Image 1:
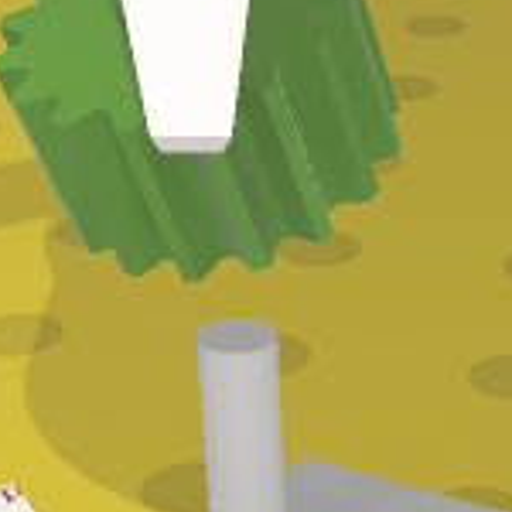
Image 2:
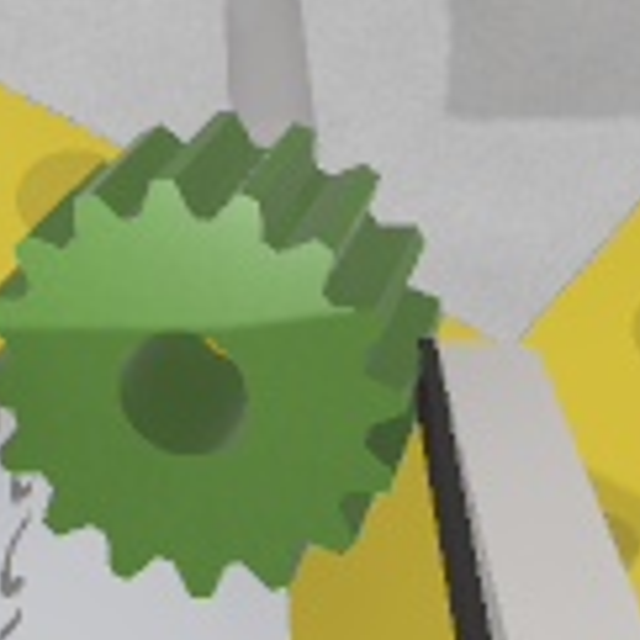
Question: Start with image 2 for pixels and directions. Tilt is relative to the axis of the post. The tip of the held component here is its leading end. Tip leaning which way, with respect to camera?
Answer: Away from the camera.

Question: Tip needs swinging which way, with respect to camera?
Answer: Toward the camera.

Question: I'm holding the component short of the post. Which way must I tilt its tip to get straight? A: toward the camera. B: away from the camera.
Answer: A

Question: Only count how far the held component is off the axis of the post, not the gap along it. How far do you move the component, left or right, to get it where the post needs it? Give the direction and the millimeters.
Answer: 3.0 mm right

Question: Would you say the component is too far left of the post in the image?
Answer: Yes

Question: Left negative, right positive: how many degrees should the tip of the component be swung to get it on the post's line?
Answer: -15°

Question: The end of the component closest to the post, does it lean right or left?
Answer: It leans right.
